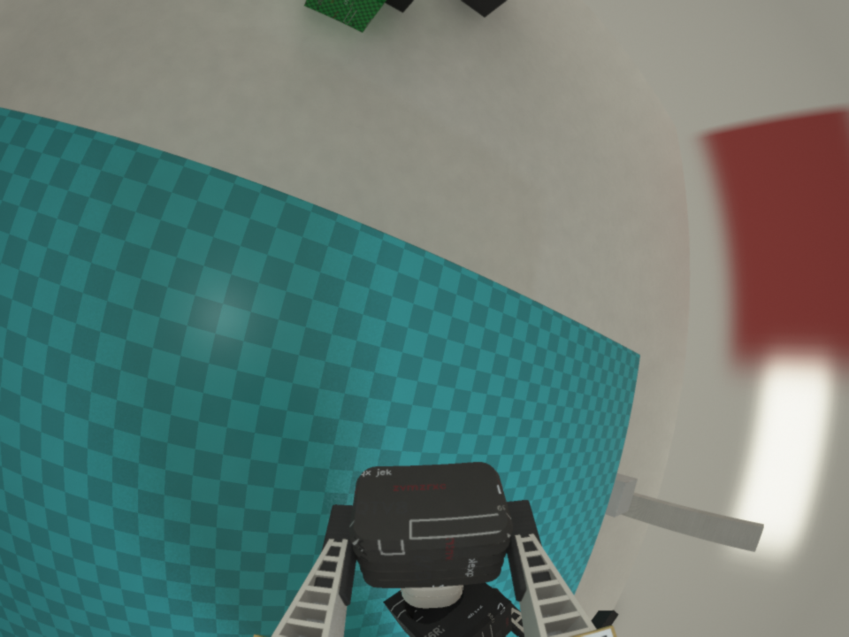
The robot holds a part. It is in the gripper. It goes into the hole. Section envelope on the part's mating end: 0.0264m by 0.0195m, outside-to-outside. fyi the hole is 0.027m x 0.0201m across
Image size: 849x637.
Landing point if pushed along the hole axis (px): (433, 593)
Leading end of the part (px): (431, 589)
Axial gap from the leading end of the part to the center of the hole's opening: 4 mm

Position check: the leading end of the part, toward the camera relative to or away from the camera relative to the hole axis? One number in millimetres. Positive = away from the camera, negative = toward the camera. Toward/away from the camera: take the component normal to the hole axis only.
3

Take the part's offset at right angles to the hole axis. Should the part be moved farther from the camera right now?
No

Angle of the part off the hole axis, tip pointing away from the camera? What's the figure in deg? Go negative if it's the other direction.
5
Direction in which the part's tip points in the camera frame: [0.03, 0.93, 0.37]
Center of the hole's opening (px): (433, 598)
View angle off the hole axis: 26°

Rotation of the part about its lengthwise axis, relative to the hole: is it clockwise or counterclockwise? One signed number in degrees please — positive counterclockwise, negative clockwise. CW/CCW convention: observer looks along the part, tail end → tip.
-37

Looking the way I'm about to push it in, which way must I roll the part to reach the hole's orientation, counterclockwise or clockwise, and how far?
Counterclockwise, 37°.
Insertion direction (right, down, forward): [0.18, 0.93, 0.33]

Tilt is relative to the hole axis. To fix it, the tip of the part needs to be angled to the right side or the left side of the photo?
It needs to be angled to the right side.

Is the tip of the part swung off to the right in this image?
No.
